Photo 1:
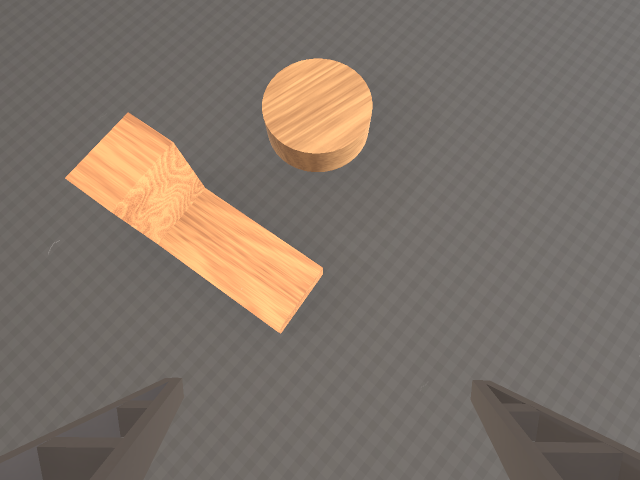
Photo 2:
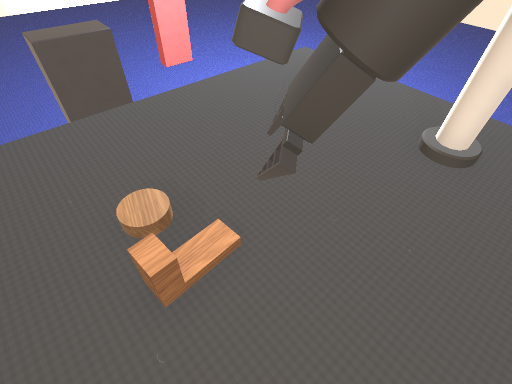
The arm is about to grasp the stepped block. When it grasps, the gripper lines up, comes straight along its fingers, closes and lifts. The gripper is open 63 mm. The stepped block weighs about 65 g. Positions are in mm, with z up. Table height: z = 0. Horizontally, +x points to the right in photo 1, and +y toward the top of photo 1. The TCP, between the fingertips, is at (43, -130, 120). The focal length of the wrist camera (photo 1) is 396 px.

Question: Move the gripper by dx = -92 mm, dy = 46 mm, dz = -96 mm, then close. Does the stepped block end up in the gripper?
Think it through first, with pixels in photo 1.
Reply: Open fingertips: (73, 274) and (201, 274)
Their height above the table: 24 mm
Way in: clear.
Between the pads: nothing. They close 9 mm short of it.
Answer: No.
